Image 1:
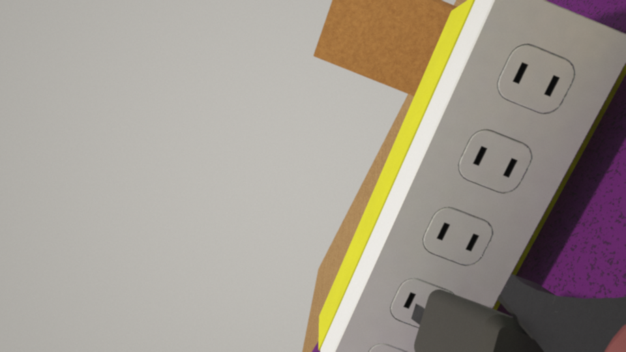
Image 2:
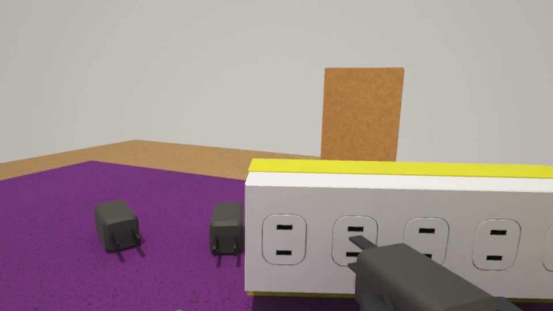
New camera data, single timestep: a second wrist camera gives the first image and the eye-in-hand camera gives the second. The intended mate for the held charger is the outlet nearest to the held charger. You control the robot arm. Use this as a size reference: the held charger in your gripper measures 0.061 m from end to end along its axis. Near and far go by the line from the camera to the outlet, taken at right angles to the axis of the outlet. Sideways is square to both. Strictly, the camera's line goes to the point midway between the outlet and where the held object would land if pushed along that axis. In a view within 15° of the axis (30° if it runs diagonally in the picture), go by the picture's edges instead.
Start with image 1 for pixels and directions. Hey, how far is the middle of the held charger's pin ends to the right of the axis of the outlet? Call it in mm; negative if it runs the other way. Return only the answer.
+0.2
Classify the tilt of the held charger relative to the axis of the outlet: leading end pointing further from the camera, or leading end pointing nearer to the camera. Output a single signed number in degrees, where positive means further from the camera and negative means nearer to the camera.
+15
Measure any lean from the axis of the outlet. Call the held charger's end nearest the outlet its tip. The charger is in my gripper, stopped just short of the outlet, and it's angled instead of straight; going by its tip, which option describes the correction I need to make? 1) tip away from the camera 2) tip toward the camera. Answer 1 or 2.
2
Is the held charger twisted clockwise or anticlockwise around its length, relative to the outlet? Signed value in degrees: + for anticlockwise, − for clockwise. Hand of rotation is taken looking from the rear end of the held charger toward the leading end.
0
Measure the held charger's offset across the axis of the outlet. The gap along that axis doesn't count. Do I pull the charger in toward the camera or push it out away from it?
Pull it in toward the camera, 2.2 mm.
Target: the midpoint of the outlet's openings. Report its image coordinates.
(423, 305)
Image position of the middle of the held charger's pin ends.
(429, 316)
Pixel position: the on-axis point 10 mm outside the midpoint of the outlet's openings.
(430, 319)
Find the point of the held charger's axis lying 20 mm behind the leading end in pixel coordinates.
(450, 330)
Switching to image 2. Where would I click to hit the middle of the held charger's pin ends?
(353, 250)
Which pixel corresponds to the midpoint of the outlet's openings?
(354, 241)
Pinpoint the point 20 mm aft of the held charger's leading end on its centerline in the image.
(381, 272)
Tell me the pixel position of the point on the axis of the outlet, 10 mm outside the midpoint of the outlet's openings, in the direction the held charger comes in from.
(359, 252)
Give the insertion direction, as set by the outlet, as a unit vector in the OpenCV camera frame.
[0.01, -0.20, 0.98]
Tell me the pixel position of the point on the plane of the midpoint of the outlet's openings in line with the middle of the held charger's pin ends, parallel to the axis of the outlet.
(351, 245)
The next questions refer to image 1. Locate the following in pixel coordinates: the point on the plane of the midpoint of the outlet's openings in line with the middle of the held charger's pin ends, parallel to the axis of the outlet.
(426, 309)
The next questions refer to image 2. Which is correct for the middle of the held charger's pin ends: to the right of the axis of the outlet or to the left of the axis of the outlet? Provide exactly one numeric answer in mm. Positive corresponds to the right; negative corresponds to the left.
-2.0
